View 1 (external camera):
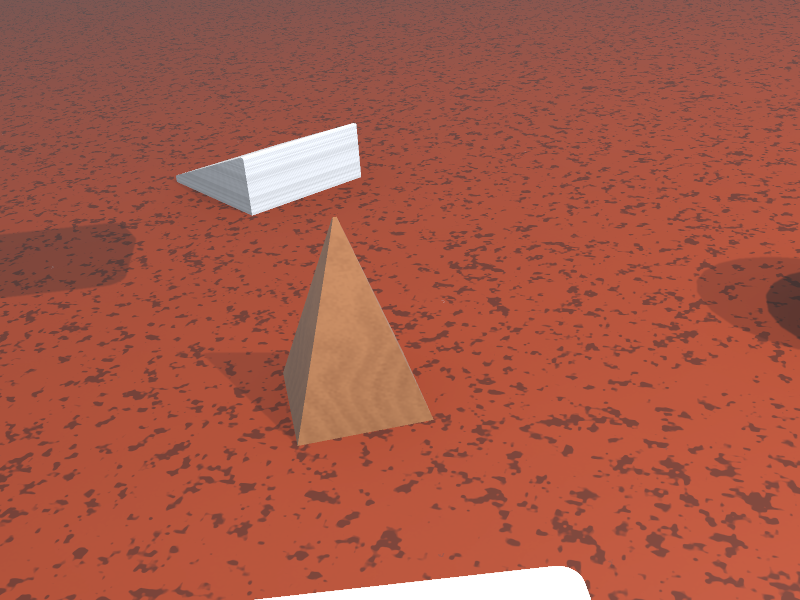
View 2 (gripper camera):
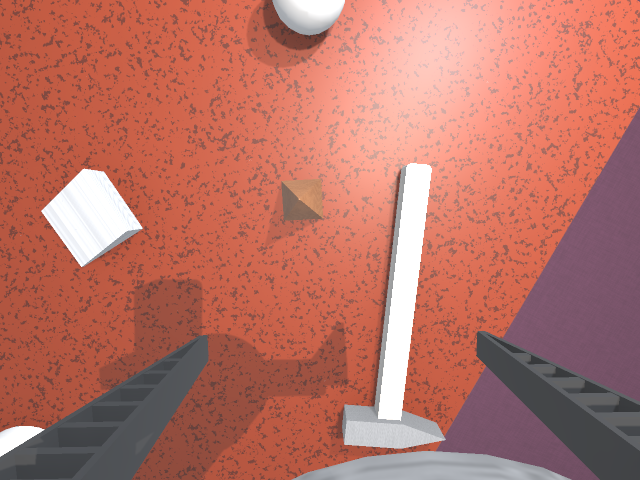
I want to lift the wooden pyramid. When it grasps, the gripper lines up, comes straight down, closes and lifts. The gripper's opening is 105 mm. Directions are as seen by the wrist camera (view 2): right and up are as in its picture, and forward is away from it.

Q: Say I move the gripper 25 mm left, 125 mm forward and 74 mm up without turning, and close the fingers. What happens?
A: It's held firmly, and lifts cleanly.

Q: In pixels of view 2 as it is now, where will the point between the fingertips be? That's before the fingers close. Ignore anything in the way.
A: [299, 197]

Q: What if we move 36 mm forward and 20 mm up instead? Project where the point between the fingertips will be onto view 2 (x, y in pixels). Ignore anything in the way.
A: [337, 282]

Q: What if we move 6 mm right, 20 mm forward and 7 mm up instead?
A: [354, 315]

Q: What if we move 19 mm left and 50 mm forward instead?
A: [301, 315]

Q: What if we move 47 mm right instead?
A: [462, 345]
